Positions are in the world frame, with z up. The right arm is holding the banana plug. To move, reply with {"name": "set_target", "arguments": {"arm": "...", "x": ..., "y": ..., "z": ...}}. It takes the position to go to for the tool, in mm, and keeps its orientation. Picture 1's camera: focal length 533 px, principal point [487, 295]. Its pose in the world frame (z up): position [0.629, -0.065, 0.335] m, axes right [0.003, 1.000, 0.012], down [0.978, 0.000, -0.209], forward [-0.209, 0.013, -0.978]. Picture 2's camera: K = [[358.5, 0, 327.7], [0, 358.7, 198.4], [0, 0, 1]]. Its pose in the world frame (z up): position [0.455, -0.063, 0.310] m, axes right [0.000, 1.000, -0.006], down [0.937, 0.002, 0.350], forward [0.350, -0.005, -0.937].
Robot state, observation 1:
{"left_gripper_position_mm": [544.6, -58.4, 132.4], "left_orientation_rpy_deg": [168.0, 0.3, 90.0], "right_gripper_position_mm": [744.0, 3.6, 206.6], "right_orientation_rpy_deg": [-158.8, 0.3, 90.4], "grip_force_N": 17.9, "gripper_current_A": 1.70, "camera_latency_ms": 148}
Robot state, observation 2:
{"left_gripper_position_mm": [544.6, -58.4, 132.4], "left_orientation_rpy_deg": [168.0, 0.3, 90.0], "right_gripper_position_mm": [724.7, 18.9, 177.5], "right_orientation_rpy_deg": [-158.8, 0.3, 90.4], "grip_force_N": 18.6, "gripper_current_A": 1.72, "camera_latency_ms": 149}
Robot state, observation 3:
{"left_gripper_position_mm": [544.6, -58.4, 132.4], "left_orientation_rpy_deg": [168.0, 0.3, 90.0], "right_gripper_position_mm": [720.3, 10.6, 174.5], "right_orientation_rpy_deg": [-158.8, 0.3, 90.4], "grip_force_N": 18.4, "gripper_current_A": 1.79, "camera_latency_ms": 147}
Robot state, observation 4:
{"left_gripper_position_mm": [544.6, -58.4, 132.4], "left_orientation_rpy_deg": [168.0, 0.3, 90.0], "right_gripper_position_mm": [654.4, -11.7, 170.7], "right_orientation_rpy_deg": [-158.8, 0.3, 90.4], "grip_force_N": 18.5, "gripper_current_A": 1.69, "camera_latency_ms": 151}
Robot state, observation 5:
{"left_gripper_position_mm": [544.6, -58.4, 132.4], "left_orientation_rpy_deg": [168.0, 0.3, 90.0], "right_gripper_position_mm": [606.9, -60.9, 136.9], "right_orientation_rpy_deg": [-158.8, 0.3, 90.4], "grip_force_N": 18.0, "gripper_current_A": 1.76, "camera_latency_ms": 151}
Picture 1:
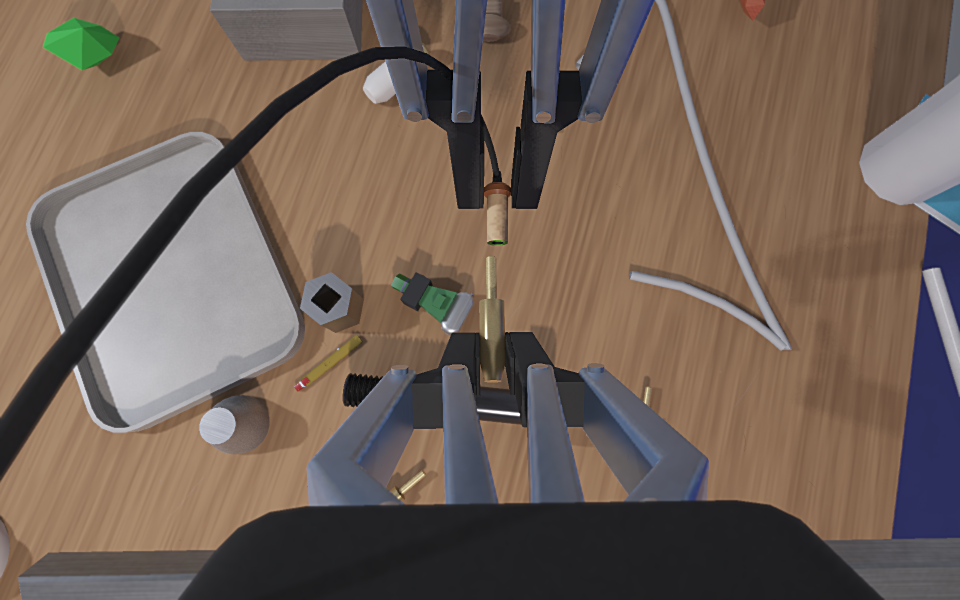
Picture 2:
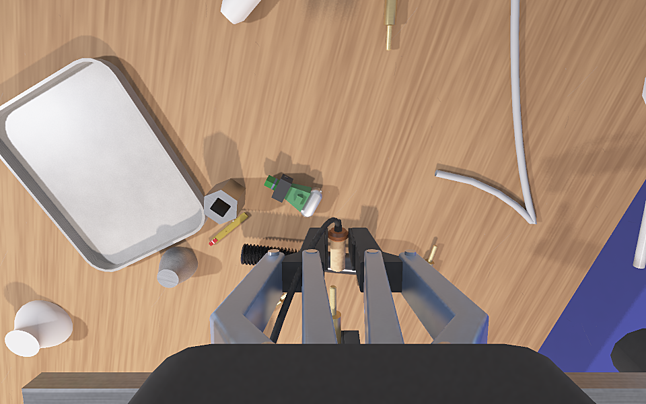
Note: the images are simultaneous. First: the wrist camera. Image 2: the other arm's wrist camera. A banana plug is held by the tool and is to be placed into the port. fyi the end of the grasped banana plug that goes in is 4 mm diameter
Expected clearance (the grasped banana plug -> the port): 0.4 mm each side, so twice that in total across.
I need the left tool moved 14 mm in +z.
{"name": "set_target", "arguments": {"arm": "left", "x": 544.6, "y": -58.4, "z": 146.4}}
